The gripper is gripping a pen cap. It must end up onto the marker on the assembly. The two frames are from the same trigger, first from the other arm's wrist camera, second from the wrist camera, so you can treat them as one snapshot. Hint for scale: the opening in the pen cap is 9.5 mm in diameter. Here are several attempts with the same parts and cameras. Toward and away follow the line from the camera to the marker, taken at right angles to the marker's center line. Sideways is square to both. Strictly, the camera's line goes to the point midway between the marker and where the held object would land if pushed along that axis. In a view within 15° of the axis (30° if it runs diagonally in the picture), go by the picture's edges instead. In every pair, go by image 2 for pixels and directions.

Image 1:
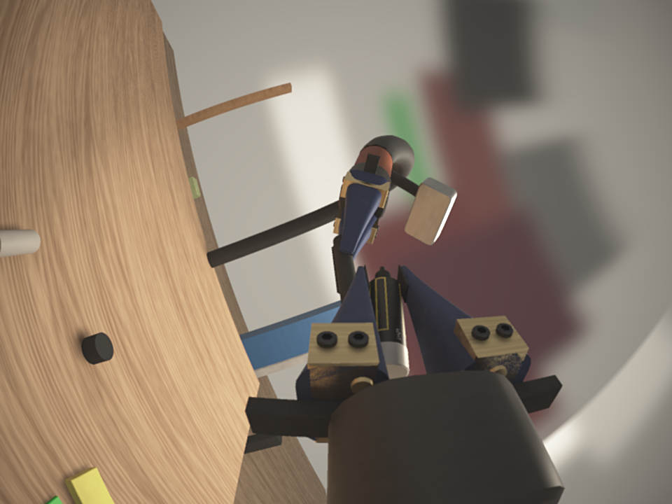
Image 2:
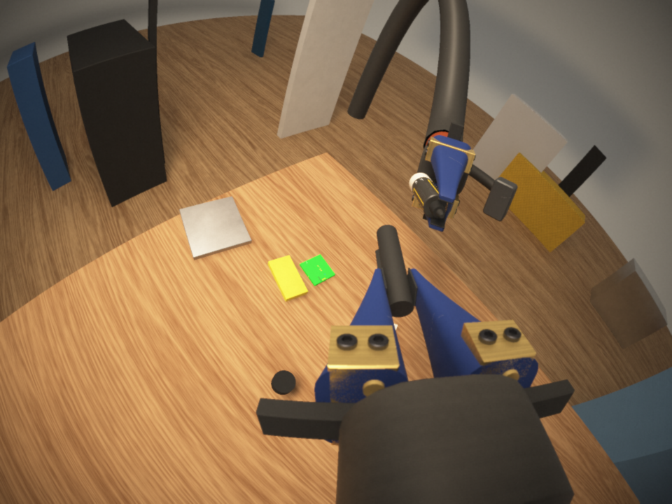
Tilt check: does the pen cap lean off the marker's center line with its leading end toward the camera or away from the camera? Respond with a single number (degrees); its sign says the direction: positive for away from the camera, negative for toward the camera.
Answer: -9
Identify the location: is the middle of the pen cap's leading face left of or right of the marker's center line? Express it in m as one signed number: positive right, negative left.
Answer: -0.0340
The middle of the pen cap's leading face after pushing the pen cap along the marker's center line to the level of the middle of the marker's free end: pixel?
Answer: (386, 230)

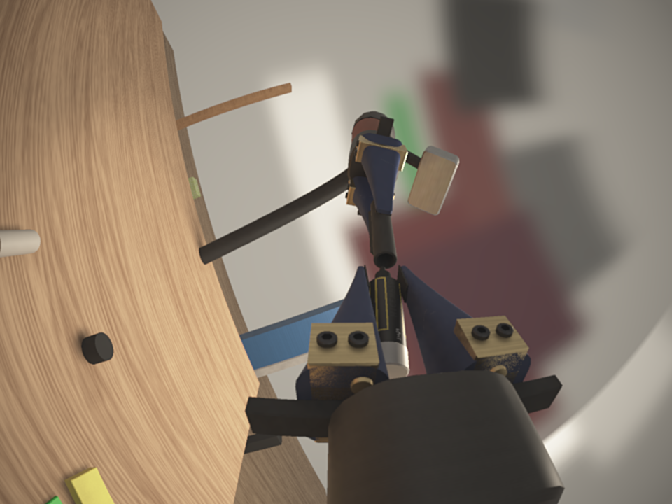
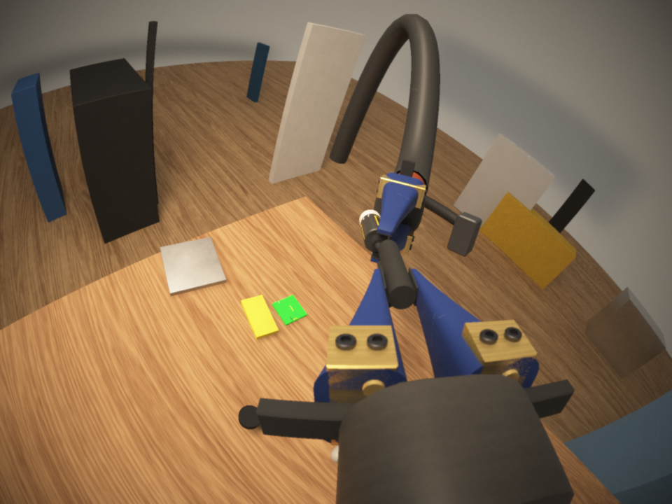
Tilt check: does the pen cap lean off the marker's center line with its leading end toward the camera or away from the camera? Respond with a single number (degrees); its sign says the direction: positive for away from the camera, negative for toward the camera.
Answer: 1
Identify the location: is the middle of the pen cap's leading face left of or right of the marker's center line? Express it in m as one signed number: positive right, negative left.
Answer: 0.0049
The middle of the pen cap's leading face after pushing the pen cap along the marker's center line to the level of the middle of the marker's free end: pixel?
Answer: (387, 248)

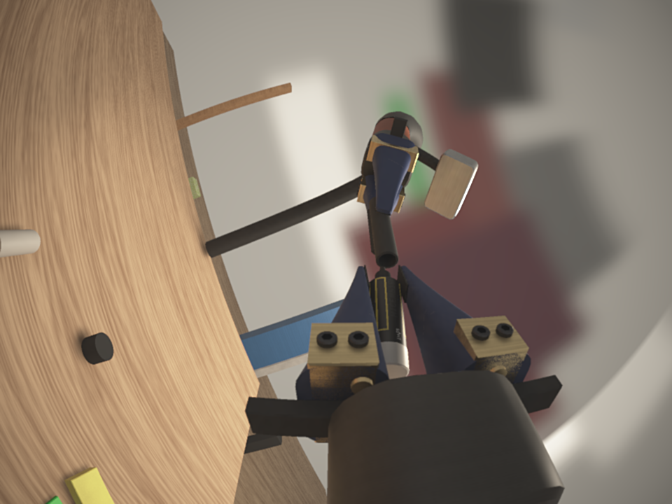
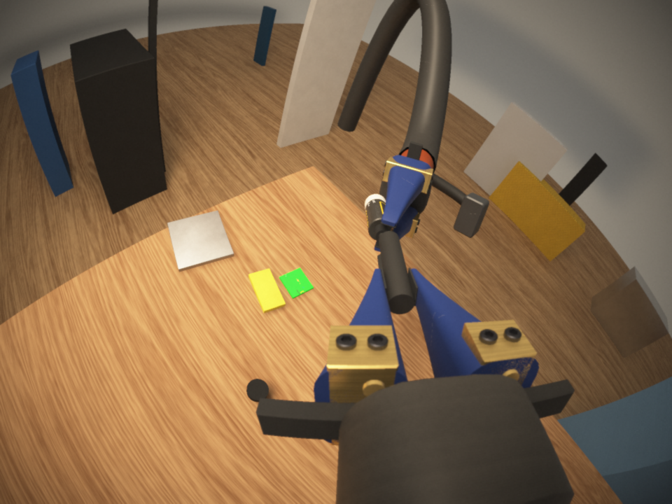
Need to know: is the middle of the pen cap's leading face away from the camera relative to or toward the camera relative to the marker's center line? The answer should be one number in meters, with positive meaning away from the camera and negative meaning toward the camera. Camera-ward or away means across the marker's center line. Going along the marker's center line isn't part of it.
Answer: -0.0012
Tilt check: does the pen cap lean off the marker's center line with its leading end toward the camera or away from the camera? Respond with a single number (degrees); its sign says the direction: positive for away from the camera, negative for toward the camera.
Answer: -3
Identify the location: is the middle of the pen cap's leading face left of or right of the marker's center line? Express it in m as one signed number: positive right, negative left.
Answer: 0.0035
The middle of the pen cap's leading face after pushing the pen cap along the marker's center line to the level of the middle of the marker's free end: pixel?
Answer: (388, 237)

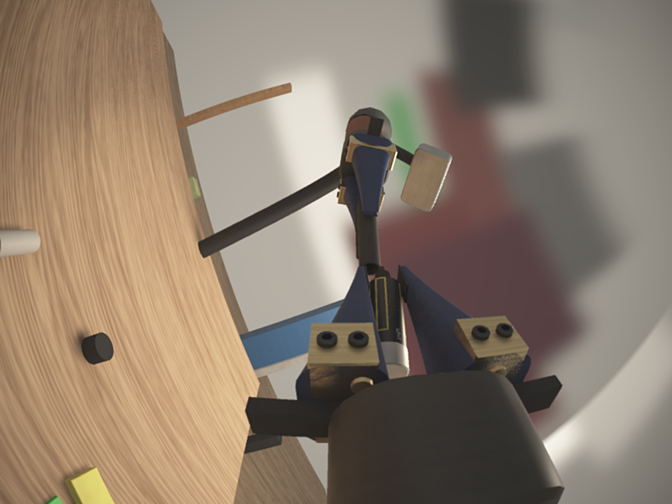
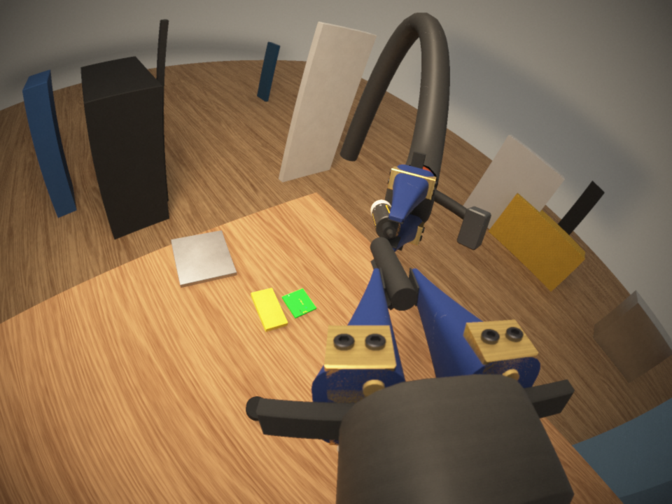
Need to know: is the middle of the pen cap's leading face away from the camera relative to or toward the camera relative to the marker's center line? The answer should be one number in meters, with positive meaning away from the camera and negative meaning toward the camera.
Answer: 0.0023
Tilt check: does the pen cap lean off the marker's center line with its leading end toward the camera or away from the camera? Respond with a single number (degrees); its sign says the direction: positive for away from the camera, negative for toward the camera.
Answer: -5
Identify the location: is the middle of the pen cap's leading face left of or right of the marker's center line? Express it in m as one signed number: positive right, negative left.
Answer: -0.0083
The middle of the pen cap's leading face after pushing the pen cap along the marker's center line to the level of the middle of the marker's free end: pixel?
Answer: (379, 242)

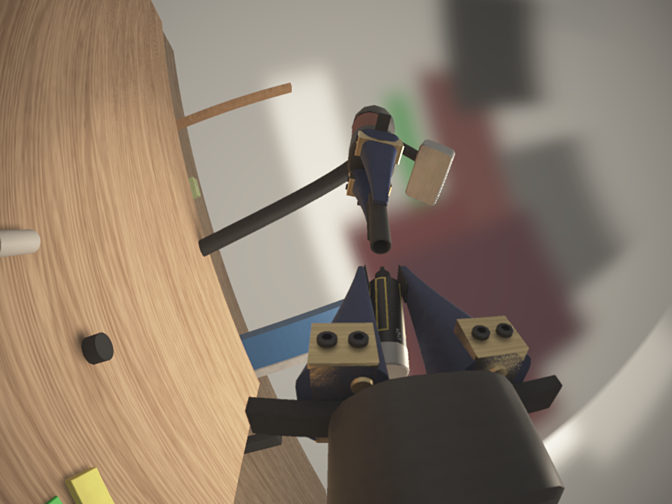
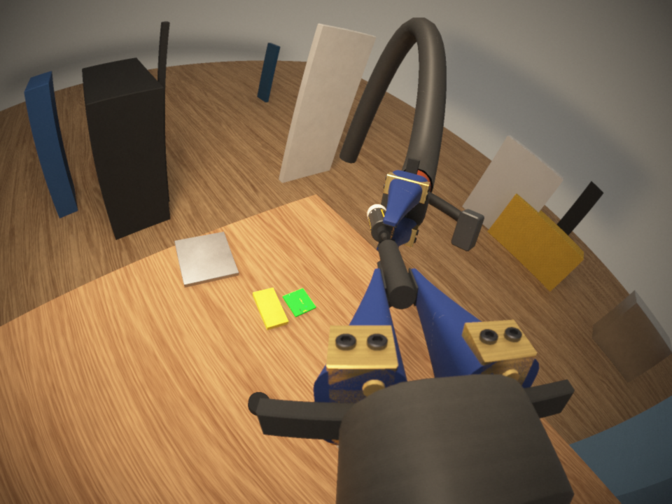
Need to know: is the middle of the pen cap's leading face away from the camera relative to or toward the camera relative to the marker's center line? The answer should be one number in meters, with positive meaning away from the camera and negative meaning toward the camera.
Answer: 0.0000
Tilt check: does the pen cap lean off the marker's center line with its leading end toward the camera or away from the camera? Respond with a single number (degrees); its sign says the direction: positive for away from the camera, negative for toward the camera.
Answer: 0
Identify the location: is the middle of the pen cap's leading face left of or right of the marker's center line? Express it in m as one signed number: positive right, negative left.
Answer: 0.0000
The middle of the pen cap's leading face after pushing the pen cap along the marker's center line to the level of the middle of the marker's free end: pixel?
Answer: (384, 238)
